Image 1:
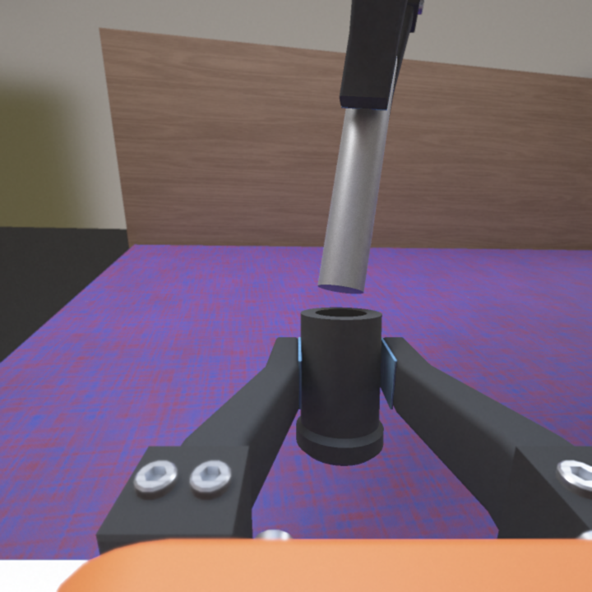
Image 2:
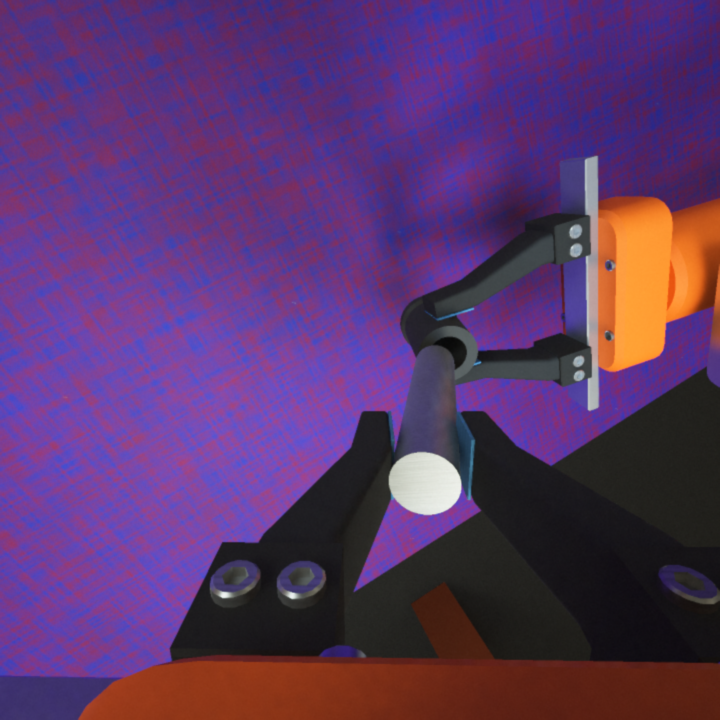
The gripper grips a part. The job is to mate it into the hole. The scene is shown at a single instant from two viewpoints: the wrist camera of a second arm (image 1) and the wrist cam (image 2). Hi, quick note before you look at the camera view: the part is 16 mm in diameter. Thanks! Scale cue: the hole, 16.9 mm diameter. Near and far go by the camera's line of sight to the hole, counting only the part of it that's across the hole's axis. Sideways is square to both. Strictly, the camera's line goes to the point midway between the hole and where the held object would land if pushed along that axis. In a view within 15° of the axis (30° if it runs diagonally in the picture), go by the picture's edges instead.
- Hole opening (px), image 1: (340, 312)
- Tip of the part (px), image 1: (340, 289)
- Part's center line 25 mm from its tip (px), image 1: (351, 220)
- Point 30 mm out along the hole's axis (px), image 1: (342, 219)
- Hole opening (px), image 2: (447, 354)
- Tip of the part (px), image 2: (434, 363)
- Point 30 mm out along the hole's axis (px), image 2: (467, 387)
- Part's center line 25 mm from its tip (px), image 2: (432, 385)
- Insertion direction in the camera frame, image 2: [-0.05, -0.41, 0.91]
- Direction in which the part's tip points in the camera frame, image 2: [0.19, -0.30, 0.93]
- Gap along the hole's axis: 7.0 mm
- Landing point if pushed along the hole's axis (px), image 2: (431, 357)
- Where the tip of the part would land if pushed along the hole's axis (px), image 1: (340, 309)
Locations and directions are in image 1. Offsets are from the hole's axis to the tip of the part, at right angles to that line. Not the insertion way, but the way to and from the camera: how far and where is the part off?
7.3 mm too far from the camera
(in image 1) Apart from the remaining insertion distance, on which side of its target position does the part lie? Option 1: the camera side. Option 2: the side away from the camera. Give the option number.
2
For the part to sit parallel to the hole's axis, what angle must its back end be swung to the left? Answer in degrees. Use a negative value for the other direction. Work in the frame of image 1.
7.7
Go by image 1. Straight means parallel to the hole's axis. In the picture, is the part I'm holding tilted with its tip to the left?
Yes
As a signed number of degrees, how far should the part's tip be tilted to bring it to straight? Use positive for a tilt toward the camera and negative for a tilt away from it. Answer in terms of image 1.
-13.5°
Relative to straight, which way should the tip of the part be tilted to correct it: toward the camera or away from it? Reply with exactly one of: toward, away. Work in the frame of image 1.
away
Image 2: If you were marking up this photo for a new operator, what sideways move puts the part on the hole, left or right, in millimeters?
Right, 6.7 mm
